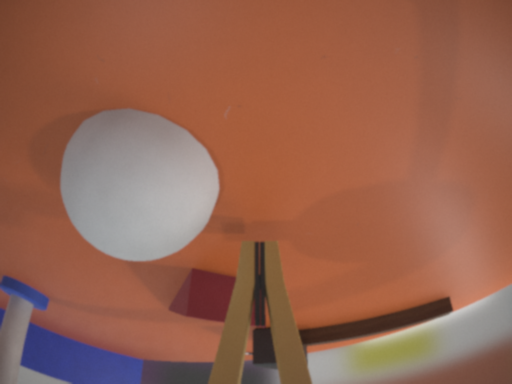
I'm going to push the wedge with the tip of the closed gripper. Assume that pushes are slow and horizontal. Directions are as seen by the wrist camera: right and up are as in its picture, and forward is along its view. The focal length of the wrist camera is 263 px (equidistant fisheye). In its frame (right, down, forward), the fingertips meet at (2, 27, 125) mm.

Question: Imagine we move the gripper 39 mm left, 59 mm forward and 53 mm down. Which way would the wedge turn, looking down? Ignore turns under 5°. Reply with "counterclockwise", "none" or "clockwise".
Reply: counterclockwise
